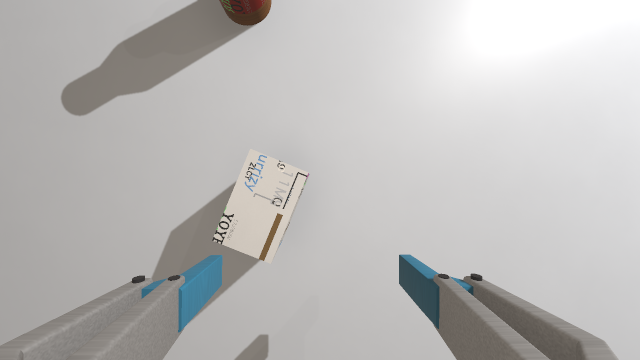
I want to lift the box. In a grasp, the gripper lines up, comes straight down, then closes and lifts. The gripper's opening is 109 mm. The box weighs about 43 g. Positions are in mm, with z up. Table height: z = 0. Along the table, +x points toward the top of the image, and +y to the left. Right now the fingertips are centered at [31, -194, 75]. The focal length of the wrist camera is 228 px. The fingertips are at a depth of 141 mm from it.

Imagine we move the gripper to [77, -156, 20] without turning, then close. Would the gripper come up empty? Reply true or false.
false

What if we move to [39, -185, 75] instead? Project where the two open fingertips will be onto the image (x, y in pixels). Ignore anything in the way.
[207, 257] and [385, 256]

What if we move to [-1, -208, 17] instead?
[265, 280] and [389, 279]

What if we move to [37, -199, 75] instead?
[229, 261] and [406, 260]

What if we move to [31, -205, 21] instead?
[260, 244] and [387, 244]

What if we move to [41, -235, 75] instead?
[290, 253] and [463, 253]

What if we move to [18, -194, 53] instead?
[234, 275] and [387, 275]

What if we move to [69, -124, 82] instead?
[92, 209] and [284, 210]
